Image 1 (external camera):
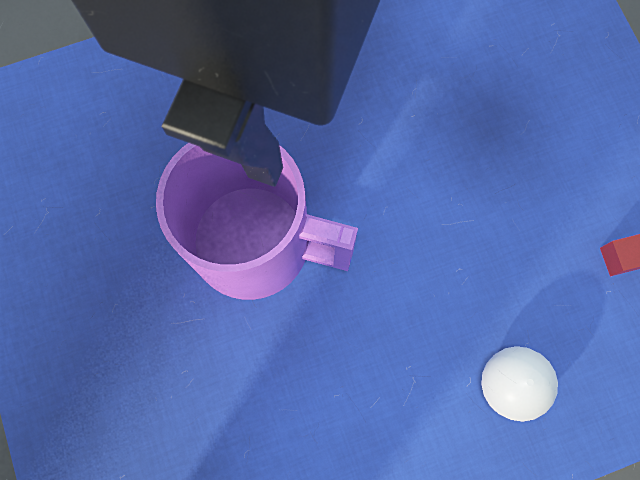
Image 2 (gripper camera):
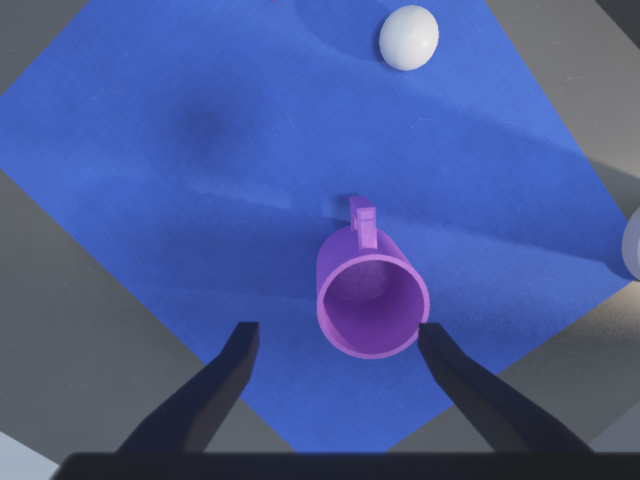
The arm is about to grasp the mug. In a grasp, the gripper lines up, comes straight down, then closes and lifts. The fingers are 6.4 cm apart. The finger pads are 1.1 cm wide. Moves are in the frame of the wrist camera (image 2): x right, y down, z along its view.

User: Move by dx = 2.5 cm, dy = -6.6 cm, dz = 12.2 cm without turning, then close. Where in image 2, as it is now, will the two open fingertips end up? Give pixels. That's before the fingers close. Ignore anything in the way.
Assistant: (321, 201) and (409, 201)

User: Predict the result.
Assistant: It's held firmly, and lifts cleanly.

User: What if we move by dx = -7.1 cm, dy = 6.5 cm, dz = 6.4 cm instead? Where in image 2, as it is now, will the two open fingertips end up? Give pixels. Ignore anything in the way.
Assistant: (152, 420) and (264, 420)

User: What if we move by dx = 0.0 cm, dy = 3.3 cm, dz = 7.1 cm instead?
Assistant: (278, 360) and (386, 360)

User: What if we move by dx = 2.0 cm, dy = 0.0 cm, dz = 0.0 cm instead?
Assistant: (309, 334) and (467, 334)

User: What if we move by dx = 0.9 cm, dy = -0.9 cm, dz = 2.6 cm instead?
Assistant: (287, 301) and (422, 302)

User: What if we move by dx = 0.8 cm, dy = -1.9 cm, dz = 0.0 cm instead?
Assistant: (279, 286) and (437, 287)

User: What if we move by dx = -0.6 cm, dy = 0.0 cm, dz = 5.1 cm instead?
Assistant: (263, 310) and (382, 311)

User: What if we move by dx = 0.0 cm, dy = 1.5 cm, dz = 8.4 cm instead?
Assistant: (280, 324) and (382, 324)
